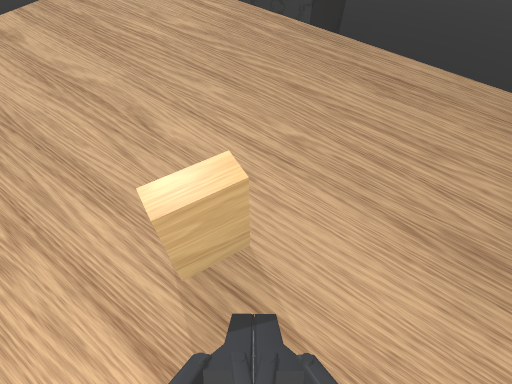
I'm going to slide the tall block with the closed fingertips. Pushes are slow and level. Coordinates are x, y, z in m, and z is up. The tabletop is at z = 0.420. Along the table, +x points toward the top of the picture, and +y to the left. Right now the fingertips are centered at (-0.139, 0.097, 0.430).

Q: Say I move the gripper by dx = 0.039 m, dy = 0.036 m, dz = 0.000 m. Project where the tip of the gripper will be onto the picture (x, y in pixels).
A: (191, 256)

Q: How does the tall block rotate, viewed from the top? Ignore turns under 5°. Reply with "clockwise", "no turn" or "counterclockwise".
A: clockwise

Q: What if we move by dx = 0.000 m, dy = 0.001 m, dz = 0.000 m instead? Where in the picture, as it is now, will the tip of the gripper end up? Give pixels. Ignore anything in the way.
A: (251, 330)

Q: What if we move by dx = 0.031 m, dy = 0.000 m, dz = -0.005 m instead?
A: (254, 273)

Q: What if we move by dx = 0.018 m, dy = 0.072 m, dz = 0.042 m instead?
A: (80, 261)

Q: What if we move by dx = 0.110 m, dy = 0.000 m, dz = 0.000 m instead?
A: (254, 162)

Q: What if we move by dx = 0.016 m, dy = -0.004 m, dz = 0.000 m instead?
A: (261, 297)
